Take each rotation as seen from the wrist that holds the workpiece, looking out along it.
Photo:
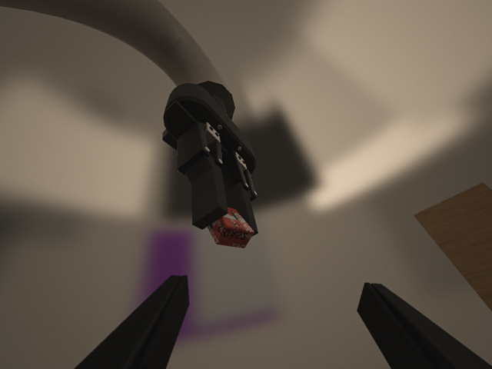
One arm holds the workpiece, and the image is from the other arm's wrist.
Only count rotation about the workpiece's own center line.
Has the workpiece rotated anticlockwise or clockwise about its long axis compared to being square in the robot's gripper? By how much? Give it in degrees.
clockwise, 15 degrees
